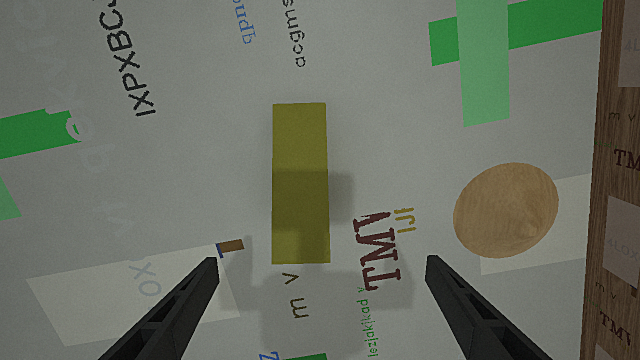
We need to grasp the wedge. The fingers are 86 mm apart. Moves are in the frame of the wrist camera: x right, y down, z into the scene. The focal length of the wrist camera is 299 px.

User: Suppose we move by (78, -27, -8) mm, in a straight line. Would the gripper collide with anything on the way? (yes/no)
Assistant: no
